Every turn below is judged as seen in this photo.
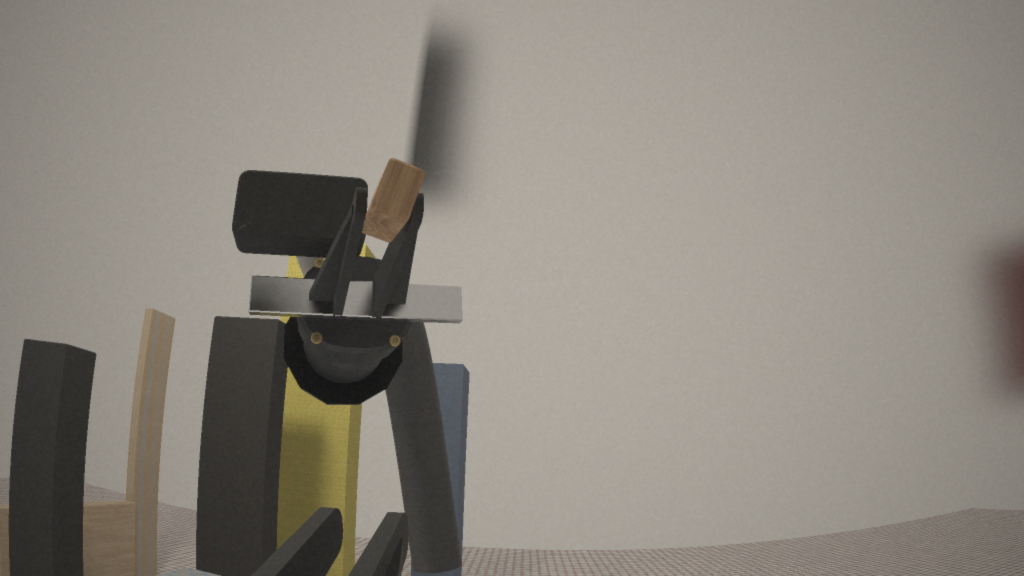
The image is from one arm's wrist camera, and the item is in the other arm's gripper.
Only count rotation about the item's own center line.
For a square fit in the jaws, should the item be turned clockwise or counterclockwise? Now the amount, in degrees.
16.6 deg counterclockwise
